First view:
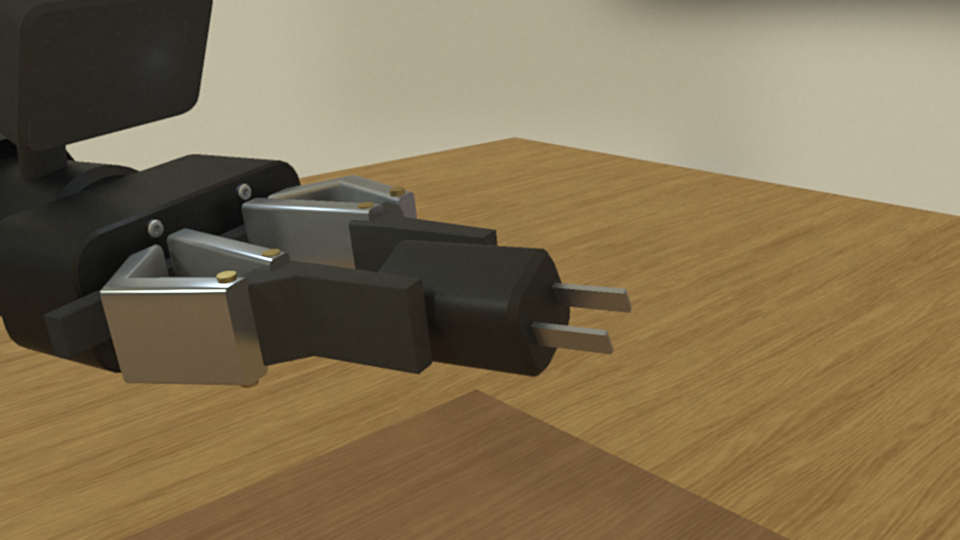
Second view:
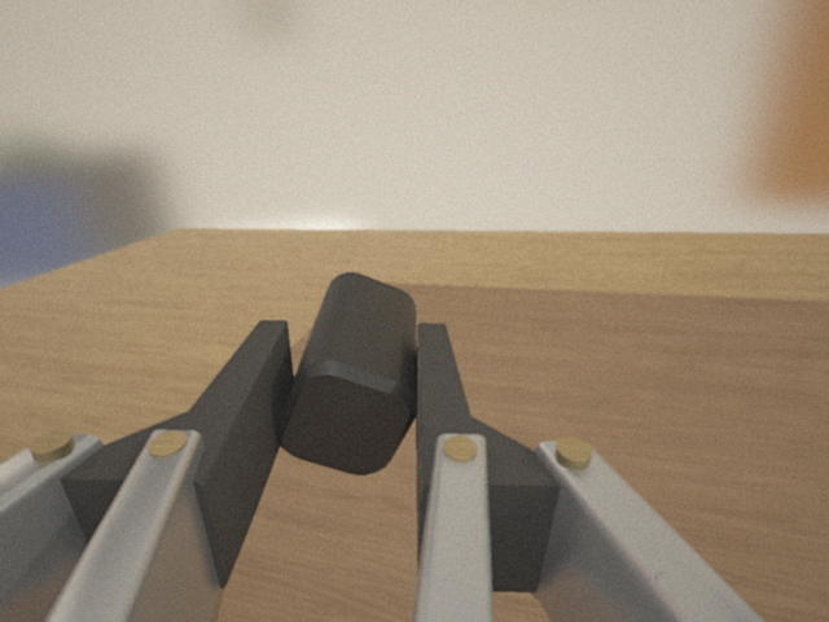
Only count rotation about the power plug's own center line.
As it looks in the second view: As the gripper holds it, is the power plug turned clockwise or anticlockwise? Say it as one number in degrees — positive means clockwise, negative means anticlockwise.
+23

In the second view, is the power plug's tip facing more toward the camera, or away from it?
Away
